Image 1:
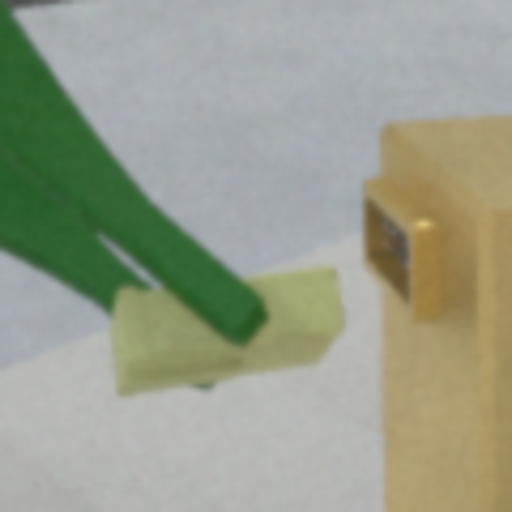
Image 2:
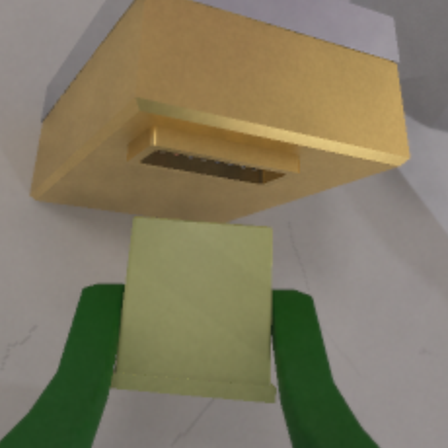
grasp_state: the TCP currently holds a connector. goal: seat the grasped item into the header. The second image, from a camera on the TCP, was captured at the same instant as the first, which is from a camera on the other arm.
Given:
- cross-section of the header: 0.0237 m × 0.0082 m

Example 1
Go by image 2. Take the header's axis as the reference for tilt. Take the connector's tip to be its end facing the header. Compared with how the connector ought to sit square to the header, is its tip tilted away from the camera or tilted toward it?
Toward it
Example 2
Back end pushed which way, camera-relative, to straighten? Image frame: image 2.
Toward the camera.
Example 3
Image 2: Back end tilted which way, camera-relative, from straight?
Away from the camera.
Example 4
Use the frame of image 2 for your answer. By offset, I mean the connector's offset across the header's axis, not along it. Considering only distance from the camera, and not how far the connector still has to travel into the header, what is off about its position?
It is too far from the camera
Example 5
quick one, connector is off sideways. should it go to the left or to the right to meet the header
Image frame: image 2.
to the right
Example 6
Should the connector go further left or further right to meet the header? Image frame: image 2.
right
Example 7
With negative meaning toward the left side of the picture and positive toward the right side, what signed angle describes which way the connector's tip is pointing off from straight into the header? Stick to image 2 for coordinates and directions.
+2°
